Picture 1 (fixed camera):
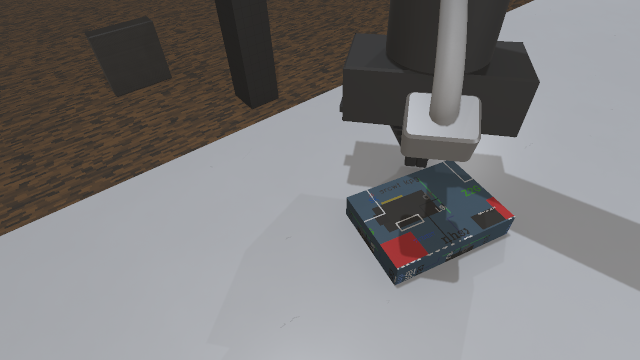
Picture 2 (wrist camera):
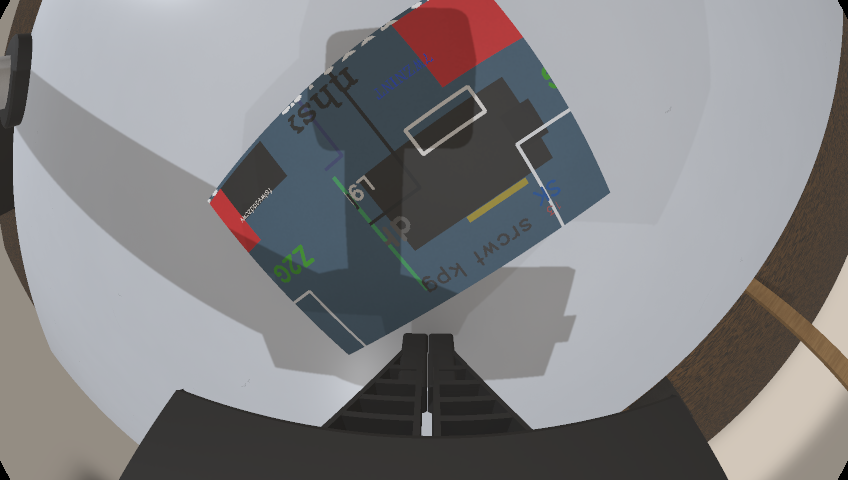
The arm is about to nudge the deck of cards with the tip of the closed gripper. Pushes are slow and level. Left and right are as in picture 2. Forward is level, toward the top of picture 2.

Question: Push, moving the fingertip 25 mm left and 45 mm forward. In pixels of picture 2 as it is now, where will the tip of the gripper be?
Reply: (349, 240)

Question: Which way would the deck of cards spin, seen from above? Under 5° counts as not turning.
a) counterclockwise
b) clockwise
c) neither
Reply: b
